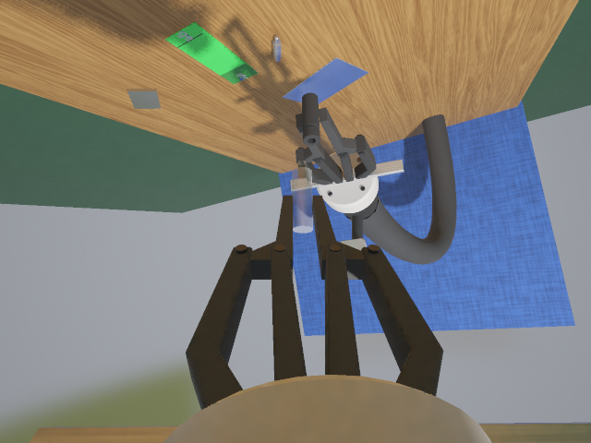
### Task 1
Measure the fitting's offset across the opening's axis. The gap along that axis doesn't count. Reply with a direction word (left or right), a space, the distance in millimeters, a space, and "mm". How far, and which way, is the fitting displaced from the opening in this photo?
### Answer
left 6.5 mm
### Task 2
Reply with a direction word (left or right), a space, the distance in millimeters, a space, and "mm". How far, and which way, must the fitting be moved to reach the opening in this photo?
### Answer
right 6.5 mm
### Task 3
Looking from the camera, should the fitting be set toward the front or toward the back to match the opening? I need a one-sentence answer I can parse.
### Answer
It should be set toward the back.
